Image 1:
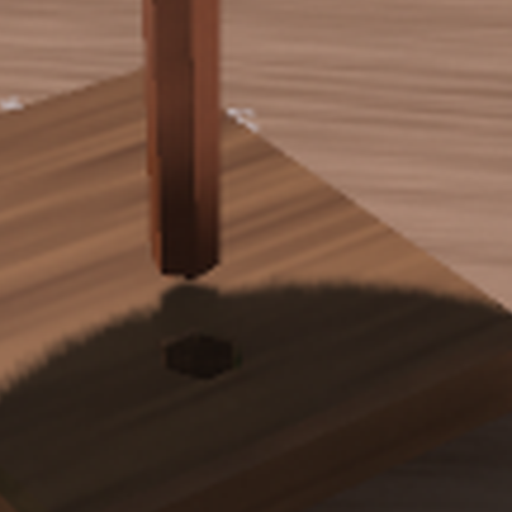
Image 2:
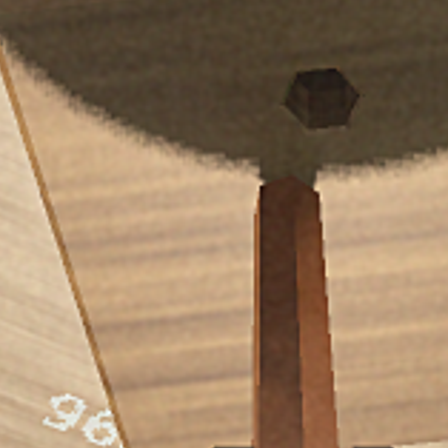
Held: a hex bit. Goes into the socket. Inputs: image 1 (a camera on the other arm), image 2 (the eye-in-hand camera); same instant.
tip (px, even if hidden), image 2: (286, 201)
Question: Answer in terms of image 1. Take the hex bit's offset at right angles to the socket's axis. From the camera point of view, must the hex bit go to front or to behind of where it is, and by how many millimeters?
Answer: To front, 11 mm
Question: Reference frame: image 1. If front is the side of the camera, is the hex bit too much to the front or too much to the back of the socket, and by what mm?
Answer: Too much to the back, 11 mm.
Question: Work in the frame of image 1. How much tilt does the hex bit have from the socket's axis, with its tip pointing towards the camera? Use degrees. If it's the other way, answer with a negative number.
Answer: -2
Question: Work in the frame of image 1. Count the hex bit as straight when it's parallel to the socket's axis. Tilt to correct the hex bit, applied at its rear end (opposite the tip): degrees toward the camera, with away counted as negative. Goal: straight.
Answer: -2°
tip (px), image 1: (186, 262)
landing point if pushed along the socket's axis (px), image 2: (288, 183)
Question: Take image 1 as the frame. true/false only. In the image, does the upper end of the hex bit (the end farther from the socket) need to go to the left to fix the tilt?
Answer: false
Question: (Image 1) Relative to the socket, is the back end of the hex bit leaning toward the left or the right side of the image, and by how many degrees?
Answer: Toward the left side, 3 degrees
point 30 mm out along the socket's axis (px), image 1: (211, 99)
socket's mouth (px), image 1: (200, 353)
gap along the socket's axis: 4 mm
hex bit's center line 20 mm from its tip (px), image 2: (290, 314)
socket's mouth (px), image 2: (321, 101)
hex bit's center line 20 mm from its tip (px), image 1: (182, 101)
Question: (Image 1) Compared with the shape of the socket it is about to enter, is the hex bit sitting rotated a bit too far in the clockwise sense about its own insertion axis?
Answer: No
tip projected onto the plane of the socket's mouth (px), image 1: (185, 290)
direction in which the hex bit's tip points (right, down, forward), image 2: [-0.09, -0.50, 0.86]
